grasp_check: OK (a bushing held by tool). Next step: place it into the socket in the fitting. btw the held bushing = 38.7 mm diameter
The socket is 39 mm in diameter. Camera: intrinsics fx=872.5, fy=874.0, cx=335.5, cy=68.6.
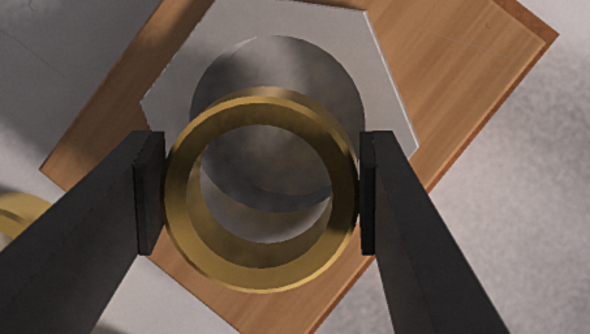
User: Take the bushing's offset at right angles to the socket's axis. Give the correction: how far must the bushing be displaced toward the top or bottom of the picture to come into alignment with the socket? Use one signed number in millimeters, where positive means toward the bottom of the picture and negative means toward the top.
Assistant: -10.1 mm
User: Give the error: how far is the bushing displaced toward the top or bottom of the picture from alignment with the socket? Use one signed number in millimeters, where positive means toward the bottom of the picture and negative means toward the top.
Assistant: +10.1 mm
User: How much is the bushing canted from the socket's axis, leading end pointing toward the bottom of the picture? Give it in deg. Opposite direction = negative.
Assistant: 0
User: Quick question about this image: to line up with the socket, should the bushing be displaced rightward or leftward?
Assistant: It should be displaced rightward.
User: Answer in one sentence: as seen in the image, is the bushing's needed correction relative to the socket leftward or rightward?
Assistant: Its needed correction is rightward.
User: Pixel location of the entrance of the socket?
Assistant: (276, 124)
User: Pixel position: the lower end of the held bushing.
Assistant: (266, 178)
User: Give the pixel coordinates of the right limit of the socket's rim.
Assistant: (365, 126)
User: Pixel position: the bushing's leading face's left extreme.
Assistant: (174, 177)
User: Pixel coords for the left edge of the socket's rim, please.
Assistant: (189, 122)
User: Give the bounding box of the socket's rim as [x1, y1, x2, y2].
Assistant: [189, 35, 365, 212]
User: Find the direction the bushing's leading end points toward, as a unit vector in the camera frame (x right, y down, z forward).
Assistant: [0.00, -0.10, 1.00]
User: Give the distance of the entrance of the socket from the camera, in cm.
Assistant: 19.0 cm
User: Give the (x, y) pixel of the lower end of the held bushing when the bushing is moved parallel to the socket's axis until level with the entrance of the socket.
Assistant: (273, 170)
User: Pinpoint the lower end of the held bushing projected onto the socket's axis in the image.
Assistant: (269, 130)
